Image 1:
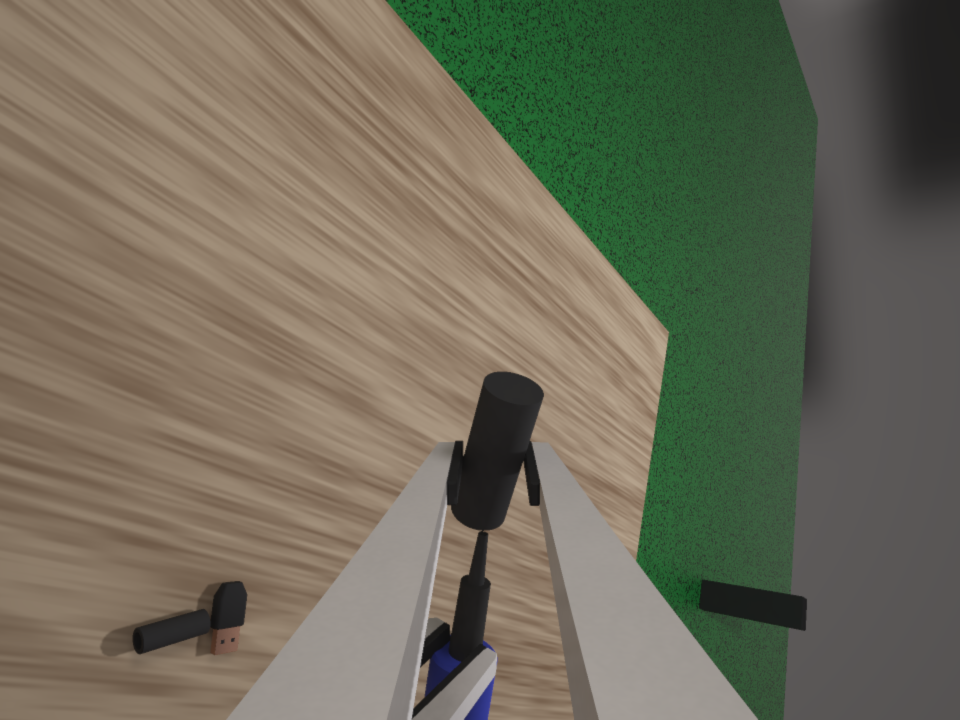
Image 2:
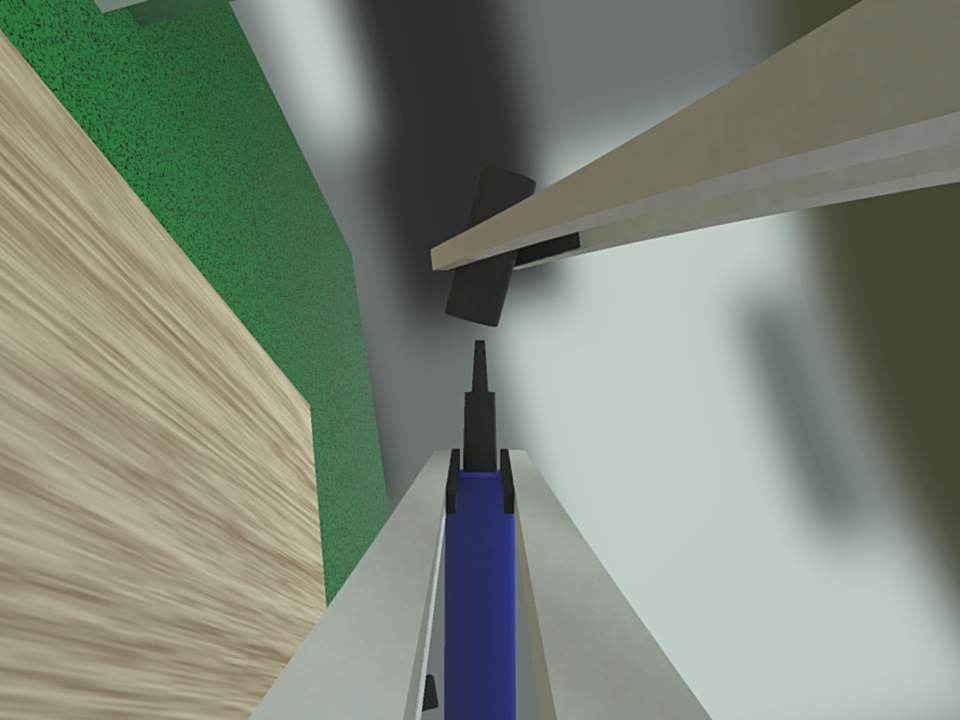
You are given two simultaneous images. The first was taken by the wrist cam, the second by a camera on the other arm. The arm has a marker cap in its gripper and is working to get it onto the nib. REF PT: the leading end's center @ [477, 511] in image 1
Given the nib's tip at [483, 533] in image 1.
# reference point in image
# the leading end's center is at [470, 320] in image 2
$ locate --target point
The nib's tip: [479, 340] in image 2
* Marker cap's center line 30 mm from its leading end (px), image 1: [513, 387]
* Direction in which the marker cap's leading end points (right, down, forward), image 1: [-0.22, 0.86, 0.45]
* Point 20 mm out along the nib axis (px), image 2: [479, 246]
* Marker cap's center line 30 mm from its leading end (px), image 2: [509, 176]
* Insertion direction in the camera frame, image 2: [0.00, 1.00, -0.10]
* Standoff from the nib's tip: 4.2 mm
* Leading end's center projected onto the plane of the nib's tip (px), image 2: [470, 340]
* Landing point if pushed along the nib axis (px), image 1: [474, 530]

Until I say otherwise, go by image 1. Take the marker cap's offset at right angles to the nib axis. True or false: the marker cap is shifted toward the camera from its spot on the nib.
False

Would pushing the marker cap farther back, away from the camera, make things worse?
Yes

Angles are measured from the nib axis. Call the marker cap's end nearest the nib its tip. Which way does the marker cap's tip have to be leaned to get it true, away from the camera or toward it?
Toward

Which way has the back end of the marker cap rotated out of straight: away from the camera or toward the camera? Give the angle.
Toward the camera, 18°

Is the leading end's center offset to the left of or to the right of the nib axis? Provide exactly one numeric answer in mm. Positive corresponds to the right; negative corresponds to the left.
-1.8

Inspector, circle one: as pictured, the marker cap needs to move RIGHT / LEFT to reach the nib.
Right
